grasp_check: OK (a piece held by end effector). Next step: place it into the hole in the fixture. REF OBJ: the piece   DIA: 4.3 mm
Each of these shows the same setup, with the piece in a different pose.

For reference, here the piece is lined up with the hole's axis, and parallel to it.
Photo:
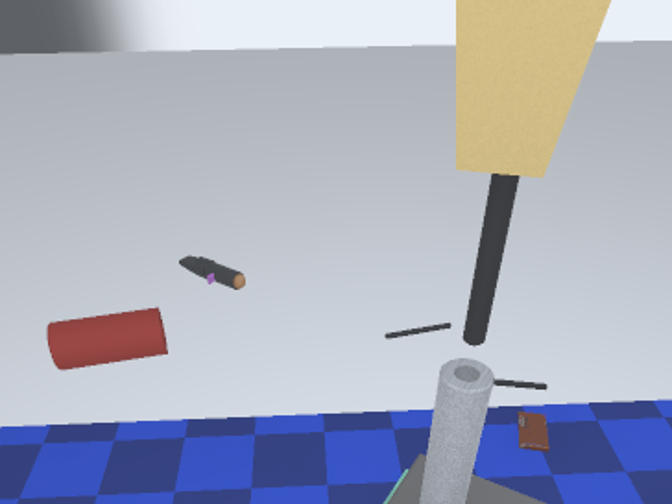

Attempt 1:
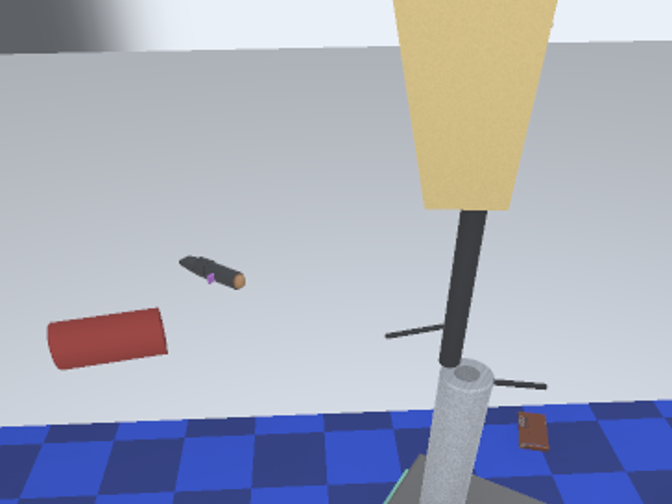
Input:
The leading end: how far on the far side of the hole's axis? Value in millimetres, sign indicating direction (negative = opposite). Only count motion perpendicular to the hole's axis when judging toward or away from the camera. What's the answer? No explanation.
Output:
-1.6
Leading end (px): [449, 363]

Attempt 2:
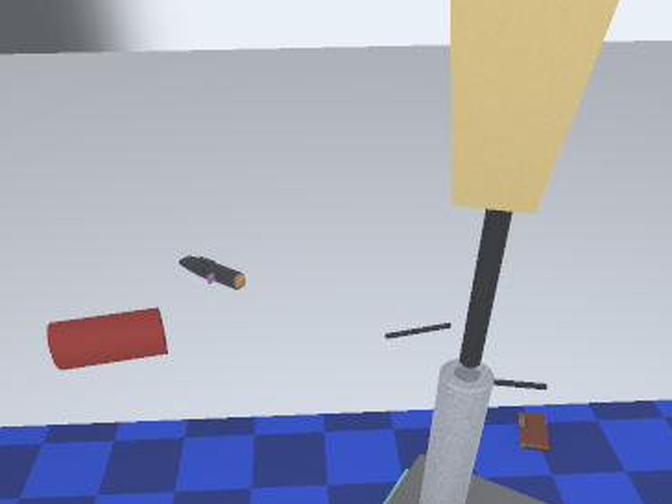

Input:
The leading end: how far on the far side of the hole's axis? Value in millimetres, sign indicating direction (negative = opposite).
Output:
-0.3
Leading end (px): [469, 363]

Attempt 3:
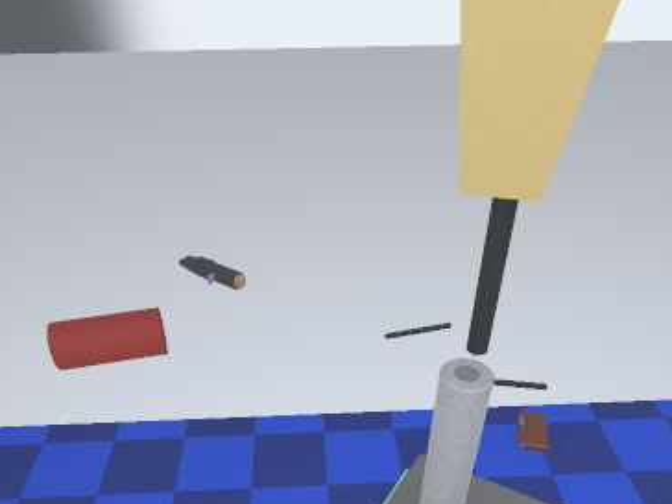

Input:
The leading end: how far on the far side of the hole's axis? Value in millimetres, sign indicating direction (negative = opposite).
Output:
3.8
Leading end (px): [476, 351]

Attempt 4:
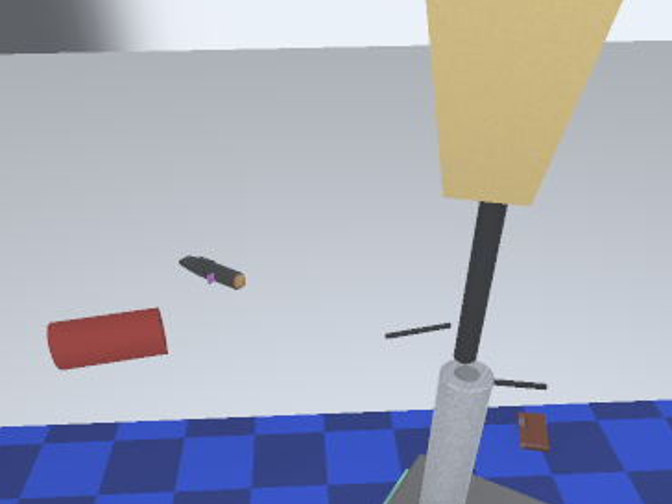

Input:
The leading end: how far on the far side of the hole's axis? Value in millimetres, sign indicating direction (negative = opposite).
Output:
-5.2
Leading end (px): [464, 359]

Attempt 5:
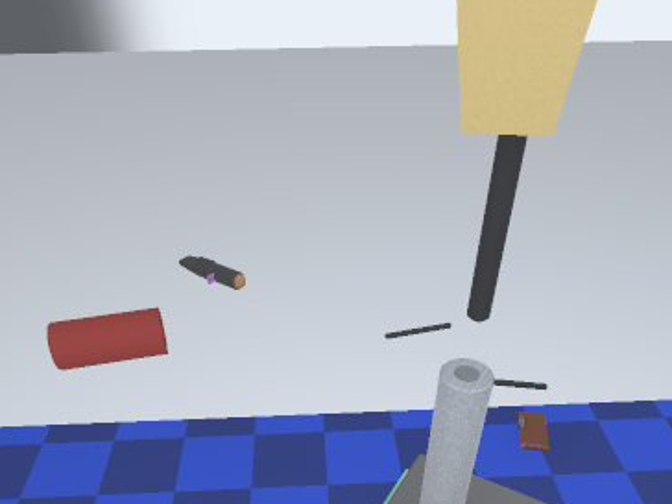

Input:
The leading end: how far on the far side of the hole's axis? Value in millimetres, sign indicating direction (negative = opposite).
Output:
0.2
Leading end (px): [477, 317]

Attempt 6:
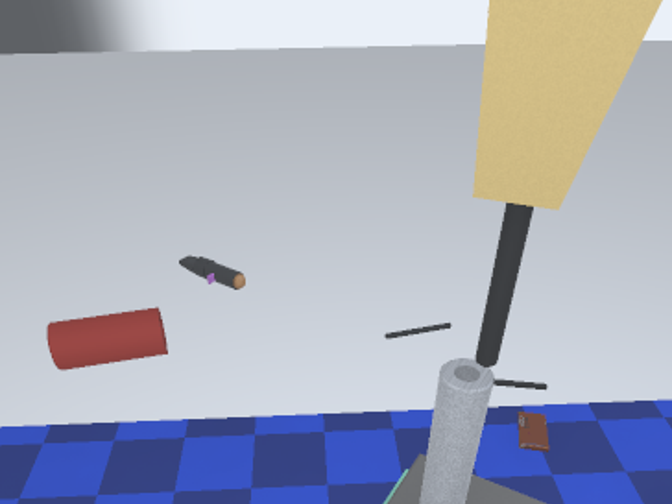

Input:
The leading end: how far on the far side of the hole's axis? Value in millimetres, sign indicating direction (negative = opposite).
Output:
-1.4
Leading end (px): [485, 362]

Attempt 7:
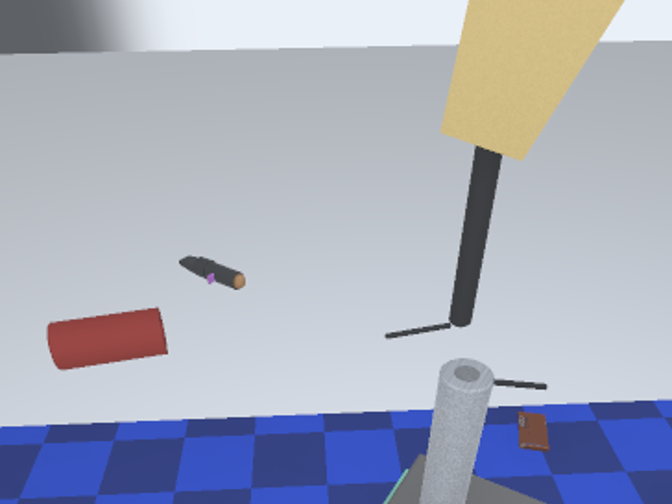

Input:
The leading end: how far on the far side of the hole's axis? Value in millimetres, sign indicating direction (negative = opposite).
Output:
0.2
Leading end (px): [459, 322]
